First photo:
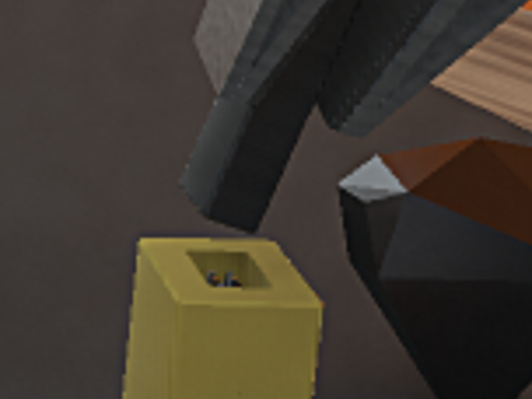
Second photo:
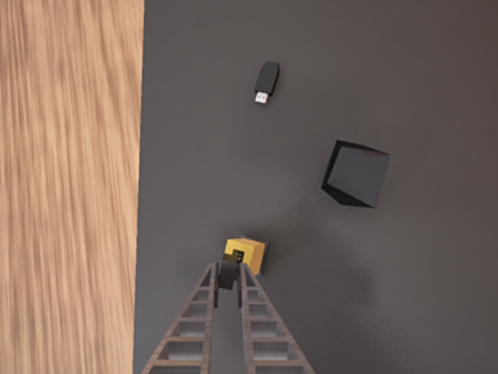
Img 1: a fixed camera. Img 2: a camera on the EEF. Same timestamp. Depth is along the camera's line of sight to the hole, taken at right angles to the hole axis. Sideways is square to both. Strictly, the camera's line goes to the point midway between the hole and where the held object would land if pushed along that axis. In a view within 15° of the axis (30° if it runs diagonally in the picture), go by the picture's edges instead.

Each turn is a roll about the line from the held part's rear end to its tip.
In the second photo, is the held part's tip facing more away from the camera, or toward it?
away
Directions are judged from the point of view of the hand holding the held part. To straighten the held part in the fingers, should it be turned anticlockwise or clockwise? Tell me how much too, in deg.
13 deg anticlockwise
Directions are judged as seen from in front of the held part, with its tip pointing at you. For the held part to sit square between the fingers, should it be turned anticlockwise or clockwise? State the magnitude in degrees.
13 deg clockwise
